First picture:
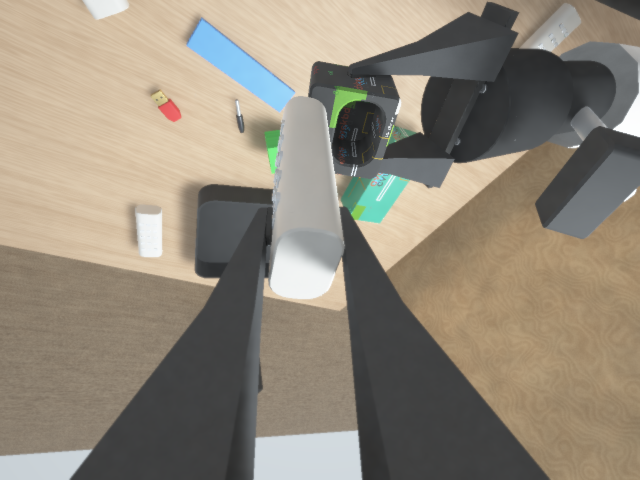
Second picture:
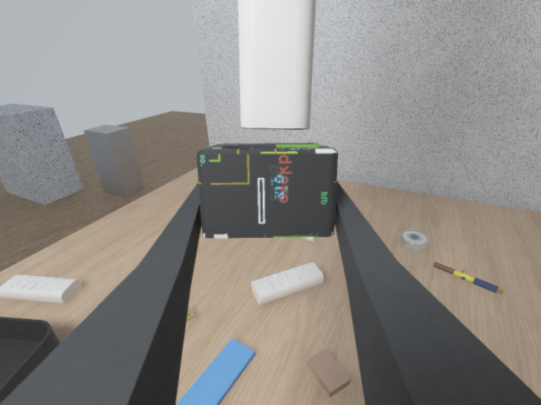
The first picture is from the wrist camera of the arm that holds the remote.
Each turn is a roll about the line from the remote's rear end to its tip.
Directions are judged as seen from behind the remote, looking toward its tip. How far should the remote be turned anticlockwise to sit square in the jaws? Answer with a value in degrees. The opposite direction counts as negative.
12
